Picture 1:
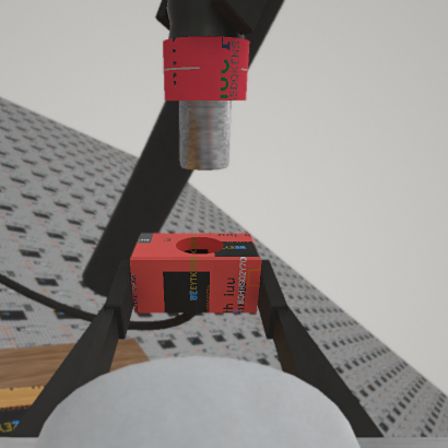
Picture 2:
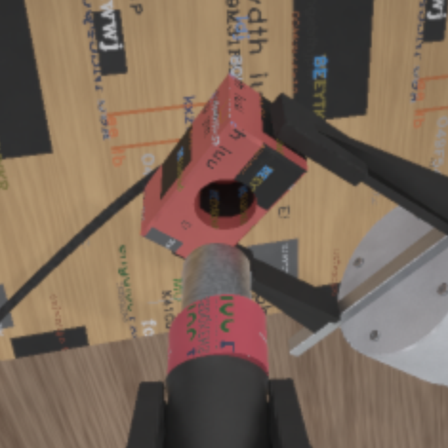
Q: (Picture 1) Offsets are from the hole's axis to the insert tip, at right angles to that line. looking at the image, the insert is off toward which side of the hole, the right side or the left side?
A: the right side
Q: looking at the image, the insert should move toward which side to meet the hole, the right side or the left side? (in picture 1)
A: the left side
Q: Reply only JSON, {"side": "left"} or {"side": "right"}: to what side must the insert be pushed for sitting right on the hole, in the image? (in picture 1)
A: {"side": "left"}
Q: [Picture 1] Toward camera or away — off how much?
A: 5.2 mm away from the camera.
